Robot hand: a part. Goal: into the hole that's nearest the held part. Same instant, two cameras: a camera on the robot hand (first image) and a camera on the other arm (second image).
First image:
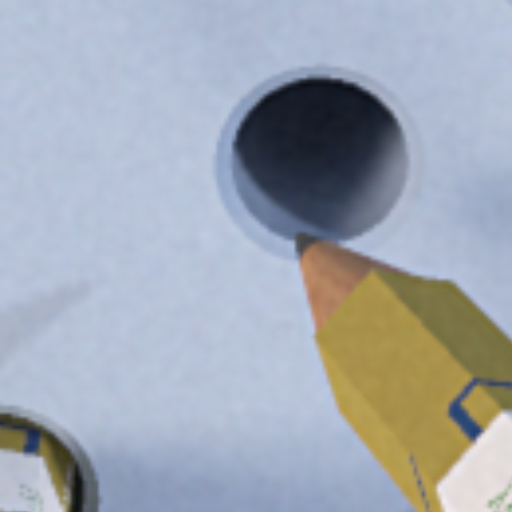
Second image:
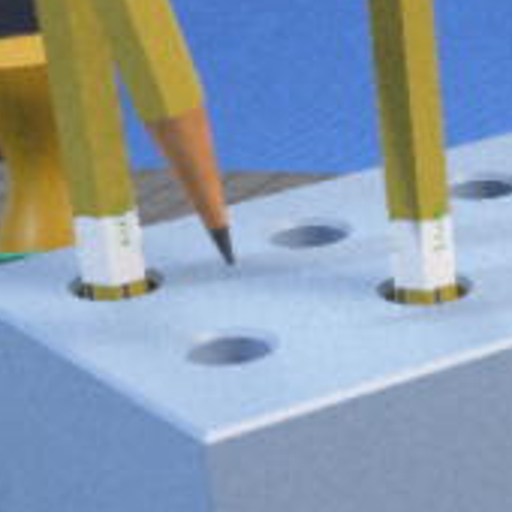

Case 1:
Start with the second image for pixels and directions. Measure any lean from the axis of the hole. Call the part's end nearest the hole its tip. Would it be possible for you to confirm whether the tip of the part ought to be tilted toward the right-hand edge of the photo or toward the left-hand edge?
It ought to be tilted toward the left-hand edge.
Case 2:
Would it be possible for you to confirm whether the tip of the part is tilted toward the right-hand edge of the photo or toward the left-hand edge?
It is tilted toward the right-hand edge.
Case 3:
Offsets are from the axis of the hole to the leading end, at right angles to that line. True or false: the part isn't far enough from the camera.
False
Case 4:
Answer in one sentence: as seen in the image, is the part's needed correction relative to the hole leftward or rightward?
Its needed correction is leftward.
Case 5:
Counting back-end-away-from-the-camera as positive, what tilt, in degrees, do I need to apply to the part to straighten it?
-4 degrees
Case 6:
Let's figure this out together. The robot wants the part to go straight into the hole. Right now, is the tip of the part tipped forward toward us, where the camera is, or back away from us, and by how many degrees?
Forward toward us, 4 degrees.
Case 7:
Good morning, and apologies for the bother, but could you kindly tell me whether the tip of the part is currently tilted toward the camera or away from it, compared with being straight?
Toward
